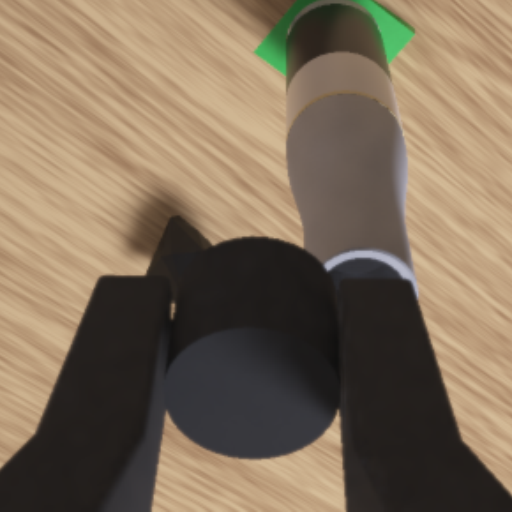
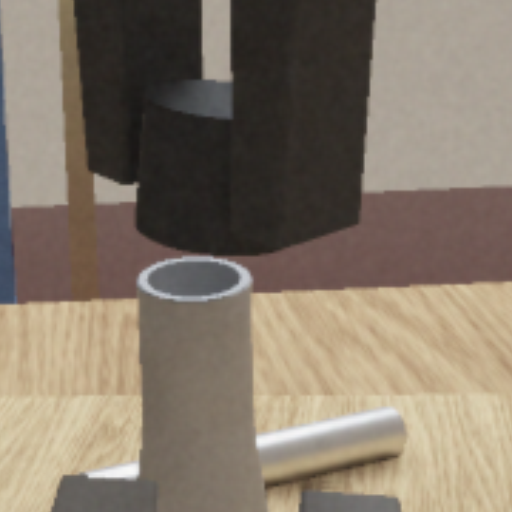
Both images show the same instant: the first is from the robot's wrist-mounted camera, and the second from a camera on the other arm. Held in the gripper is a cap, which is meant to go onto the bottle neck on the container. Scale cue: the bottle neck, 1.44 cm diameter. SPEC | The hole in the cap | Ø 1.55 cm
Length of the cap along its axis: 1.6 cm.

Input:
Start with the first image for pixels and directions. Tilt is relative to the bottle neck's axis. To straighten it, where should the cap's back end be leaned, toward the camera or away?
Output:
It should be leaned toward the camera.
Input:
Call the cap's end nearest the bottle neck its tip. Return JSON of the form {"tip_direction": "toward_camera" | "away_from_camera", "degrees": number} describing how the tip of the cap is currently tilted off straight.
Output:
{"tip_direction": "toward_camera", "degrees": 8}
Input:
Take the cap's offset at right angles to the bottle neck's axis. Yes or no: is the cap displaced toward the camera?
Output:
Yes
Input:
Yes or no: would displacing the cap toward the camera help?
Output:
No
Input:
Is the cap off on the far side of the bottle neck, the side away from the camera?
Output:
No
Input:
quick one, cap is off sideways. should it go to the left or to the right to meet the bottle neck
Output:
to the right
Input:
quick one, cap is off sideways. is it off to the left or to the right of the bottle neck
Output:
to the left
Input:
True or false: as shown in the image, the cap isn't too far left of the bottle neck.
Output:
False
